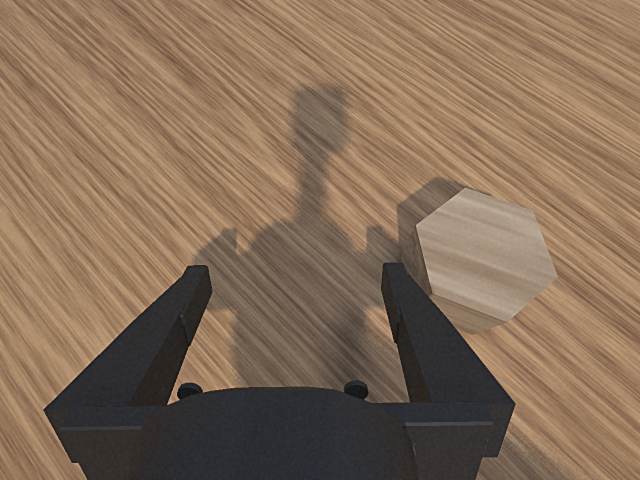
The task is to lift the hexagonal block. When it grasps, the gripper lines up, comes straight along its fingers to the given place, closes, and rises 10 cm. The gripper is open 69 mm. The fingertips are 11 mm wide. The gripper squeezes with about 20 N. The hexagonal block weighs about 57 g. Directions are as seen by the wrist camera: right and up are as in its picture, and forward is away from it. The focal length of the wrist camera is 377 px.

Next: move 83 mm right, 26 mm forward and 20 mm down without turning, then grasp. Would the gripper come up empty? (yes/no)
yes

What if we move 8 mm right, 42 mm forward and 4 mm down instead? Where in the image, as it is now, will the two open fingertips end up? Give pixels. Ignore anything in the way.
[249, 278] and [382, 276]

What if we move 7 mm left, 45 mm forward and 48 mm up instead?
[222, 178] and [354, 176]
